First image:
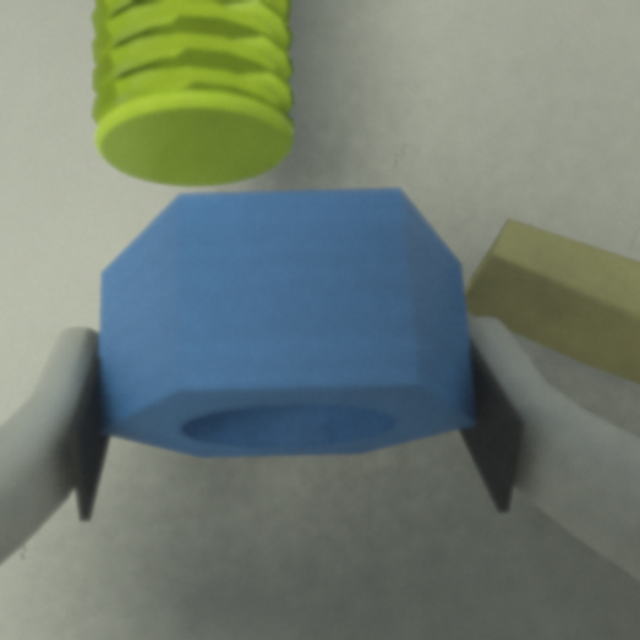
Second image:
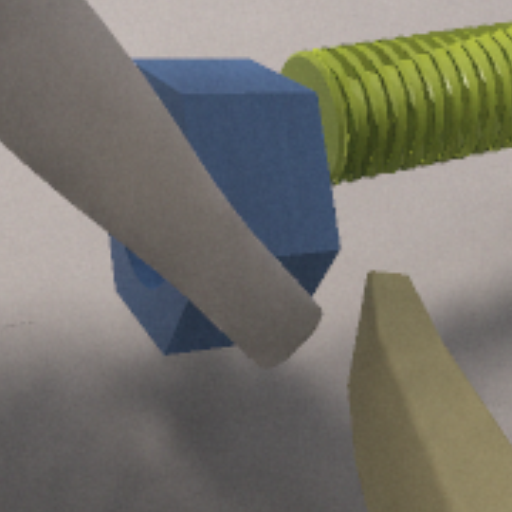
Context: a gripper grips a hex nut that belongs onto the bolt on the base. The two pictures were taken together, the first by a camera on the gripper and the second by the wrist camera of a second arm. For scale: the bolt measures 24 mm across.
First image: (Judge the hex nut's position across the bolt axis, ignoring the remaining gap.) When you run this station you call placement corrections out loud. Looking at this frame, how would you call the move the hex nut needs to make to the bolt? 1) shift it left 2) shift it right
1
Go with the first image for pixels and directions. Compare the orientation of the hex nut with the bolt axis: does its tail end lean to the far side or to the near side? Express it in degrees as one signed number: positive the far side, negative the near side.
-7
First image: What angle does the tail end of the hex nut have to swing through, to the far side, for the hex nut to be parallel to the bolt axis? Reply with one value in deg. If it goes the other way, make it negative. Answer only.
7
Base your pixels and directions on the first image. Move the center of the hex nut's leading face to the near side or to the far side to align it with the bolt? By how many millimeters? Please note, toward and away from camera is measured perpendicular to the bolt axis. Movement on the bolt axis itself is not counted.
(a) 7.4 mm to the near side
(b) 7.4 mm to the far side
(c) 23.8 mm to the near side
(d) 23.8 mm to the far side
a
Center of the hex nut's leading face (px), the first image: (280, 265)
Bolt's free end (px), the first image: (194, 151)
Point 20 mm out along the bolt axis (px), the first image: (197, 319)
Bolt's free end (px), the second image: (305, 120)
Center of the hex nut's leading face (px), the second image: (269, 195)
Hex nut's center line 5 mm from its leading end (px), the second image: (239, 197)
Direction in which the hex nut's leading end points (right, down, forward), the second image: [0.88, -0.03, 0.47]
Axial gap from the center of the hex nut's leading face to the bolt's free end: 11.9 mm
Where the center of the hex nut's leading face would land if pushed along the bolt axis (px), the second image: (335, 181)
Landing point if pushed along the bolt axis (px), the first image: (277, 173)
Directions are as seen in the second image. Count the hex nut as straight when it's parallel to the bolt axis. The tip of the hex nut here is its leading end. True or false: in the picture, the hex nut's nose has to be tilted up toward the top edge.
True
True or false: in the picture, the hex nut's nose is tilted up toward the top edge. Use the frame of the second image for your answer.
False
